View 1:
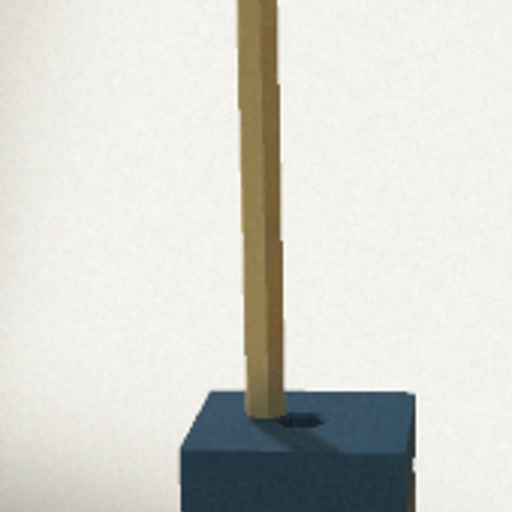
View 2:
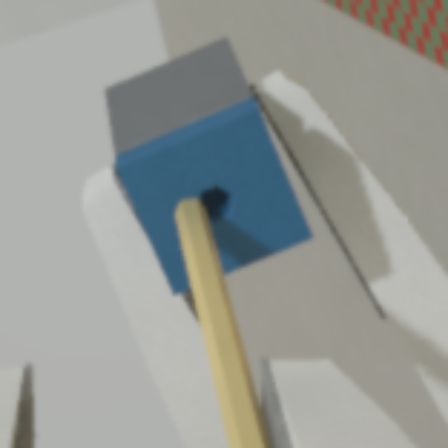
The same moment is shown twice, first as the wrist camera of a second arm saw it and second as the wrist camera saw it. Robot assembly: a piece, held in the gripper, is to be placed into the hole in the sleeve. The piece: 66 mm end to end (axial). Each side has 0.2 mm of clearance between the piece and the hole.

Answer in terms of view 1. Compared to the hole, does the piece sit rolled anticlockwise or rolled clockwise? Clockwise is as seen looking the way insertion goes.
clockwise
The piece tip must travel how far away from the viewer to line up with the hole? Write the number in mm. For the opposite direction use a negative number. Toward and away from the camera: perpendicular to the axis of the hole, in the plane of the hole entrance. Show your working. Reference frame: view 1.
View 1: tip at (265,415), hole at (302,419)
View 2: tip at (190,211), hole at (215,203)
Let g be the gap along the axis, d the offset away from view 1's camera, and s the offset to the right in view 1
s ≈ -2.6 mm
In view 1 it looks 0.3 mm out along the axis: 0.96 g + 0.29 d = 0.3
In view 2 it looks 0.0 mm out along the axis: 0.33 g - 0.92 d - 0.21 s = 0.0
Solving: g = 0.1 mm, d = 0.6 mm
=> -0.6
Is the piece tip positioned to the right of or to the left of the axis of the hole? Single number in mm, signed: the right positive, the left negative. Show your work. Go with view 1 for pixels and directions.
Tip at (265,415), hole at (302,419)
Gap along the axis ≈ 0.2 mm
Pushed straight in, it lands at (265,417)
Its miss has a component of 36.4 px to the left
Scale that way ≈ 13.8 px/mm
Offset = 36.4 / 13.8 = 2.6 mm
=> -2.6
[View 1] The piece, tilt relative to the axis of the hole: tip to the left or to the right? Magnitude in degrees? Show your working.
Tip at (265,415)
20 mm back along its center line: (259,142)
If it were straight, that would be at (260,142)
The difference has a component of 0.3 px to the left
At about 14.26 px/mm, that's 0.3 / 14.26 = 0.0 mm
Its back end leans asin(0.0 / 20) = 0° that way
=> 0 degrees
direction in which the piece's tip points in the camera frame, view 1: [0.02, 0.97, 0.25]
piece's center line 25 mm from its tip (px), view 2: (212,299)
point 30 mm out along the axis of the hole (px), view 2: (248,312)
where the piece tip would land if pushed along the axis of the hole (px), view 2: (189,210)
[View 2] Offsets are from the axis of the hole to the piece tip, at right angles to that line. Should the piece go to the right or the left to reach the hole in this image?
The right
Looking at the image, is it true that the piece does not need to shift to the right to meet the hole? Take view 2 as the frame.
No
